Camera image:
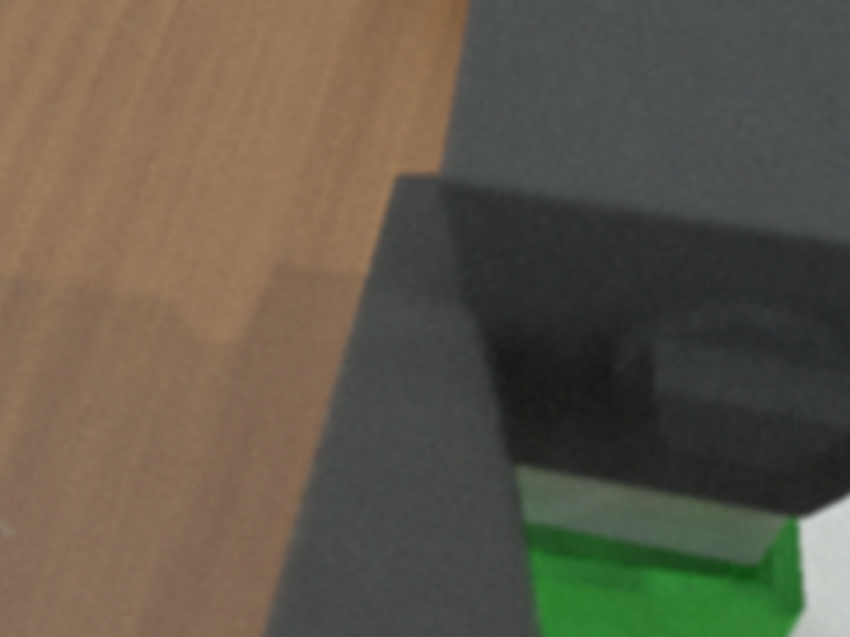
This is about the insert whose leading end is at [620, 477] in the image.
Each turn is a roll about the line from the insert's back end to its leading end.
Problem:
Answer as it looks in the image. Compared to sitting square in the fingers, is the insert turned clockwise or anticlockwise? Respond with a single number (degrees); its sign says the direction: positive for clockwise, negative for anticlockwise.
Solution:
+12.6
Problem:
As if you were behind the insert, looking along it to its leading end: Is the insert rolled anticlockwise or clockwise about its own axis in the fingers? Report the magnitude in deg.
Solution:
12.6° clockwise
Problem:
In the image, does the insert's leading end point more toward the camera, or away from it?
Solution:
Away
